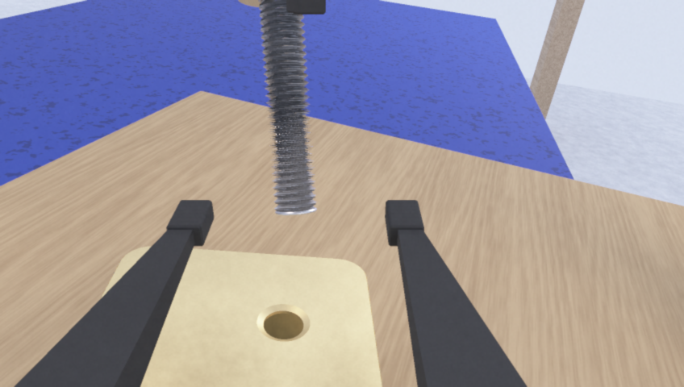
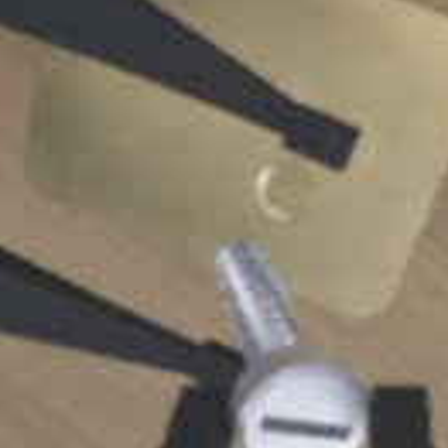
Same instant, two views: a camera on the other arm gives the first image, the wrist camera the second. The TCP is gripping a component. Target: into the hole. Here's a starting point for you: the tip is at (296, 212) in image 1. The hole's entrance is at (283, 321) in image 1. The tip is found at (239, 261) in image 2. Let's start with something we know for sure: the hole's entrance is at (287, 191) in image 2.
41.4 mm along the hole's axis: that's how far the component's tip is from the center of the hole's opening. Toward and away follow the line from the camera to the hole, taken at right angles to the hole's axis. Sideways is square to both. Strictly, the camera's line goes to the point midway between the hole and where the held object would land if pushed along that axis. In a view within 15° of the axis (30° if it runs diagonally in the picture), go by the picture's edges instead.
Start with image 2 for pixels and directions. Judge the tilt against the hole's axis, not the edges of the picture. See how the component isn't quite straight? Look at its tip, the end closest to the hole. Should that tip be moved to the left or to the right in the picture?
Right
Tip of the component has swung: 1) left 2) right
1
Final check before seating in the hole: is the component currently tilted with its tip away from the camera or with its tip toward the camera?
It is tilted with its tip 15° away from the camera.
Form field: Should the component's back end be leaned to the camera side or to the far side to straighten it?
The back end should be leaned 15° to the far side.
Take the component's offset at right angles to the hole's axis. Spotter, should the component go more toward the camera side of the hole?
Yes
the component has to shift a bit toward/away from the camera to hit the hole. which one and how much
toward, 1 mm
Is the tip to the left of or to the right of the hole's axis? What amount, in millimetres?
left, 1 mm
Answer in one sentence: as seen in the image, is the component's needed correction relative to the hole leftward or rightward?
Its needed correction is rightward.
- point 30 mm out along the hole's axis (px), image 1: (291, 244)
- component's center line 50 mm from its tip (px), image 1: (282, 27)
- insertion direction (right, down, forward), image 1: [-0.12, 0.87, 0.48]
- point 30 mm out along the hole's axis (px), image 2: (257, 239)
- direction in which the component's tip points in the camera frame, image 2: [-0.29, -0.51, 0.81]
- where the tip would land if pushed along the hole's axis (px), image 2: (283, 192)
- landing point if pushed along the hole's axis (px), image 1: (285, 324)
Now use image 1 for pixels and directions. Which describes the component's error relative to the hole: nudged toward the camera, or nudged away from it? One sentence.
It's nudged toward the camera.
